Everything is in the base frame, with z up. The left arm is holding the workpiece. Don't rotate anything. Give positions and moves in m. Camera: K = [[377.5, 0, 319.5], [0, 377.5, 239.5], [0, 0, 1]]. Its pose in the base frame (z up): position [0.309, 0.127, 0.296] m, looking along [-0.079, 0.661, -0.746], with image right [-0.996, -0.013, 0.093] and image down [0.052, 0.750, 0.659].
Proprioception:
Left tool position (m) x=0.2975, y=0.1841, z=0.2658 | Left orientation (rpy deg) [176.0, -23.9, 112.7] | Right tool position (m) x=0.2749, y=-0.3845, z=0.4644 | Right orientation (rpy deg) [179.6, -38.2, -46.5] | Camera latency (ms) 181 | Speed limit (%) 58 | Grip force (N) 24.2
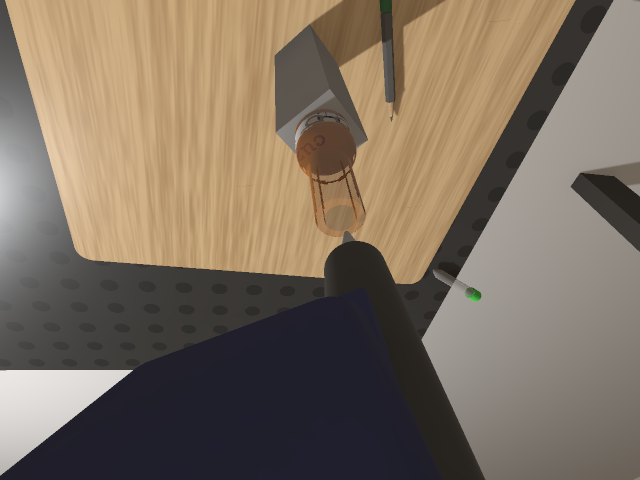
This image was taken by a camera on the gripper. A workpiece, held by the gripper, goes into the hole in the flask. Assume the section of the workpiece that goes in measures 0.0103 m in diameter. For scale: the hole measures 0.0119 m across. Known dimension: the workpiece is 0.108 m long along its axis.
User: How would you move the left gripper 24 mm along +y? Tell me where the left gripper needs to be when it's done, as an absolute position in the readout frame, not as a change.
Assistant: x=0.2975, y=0.2081, z=0.2658
